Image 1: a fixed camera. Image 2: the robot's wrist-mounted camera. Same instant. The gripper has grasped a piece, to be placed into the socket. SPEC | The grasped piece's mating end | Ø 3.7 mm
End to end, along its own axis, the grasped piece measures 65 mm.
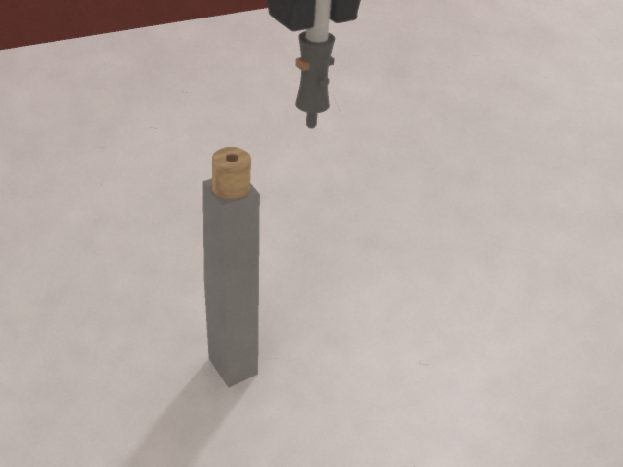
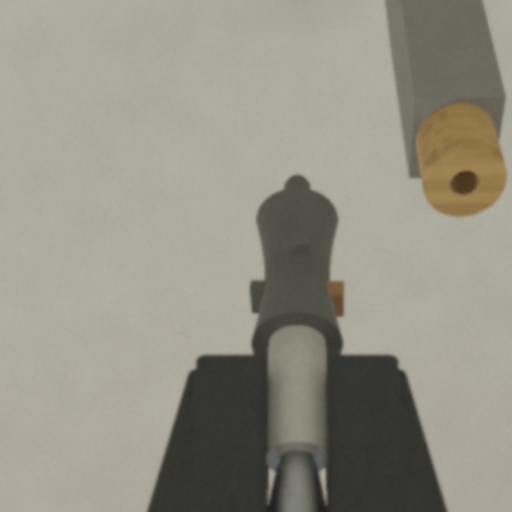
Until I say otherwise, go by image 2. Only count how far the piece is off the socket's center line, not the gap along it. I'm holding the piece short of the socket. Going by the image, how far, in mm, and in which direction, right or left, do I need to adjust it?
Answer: 23.6 mm, right
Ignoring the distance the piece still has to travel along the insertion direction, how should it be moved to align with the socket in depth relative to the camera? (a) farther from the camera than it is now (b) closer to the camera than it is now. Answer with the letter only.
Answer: a
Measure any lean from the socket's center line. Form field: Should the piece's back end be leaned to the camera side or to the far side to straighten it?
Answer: The back end should be leaned 5° to the camera side.
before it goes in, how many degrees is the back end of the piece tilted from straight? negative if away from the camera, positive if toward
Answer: -5°
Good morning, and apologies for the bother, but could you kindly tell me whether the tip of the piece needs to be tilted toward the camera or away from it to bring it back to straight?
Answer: Away
